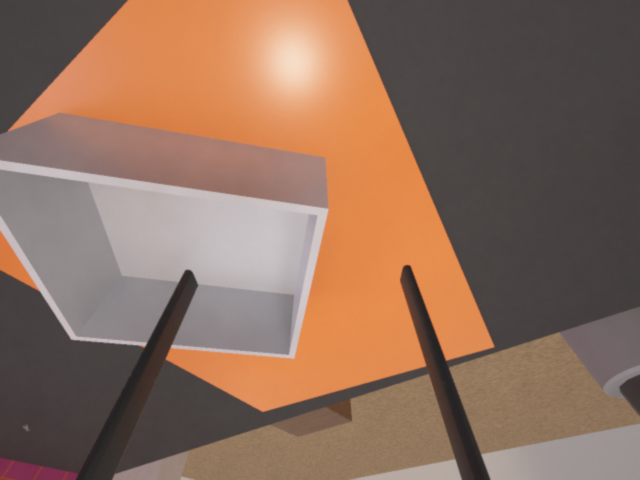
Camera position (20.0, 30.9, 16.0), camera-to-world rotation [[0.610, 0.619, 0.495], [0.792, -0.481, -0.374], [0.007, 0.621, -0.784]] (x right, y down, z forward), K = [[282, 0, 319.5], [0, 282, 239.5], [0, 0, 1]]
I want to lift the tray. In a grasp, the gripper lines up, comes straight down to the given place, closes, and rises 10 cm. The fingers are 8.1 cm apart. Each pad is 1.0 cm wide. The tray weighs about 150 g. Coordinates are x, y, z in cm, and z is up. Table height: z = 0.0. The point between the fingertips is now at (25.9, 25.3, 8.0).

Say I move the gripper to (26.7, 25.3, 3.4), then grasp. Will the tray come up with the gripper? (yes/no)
yes

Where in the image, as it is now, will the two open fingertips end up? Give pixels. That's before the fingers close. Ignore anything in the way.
(237, 223) and (386, 219)

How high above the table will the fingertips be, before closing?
3.4 cm

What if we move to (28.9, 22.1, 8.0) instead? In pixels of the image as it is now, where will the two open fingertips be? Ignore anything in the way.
(205, 339) and (370, 336)

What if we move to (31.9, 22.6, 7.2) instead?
(258, 345) and (402, 342)

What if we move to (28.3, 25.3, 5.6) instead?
(252, 269) and (412, 265)

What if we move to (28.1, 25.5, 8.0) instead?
(241, 303) and (428, 300)
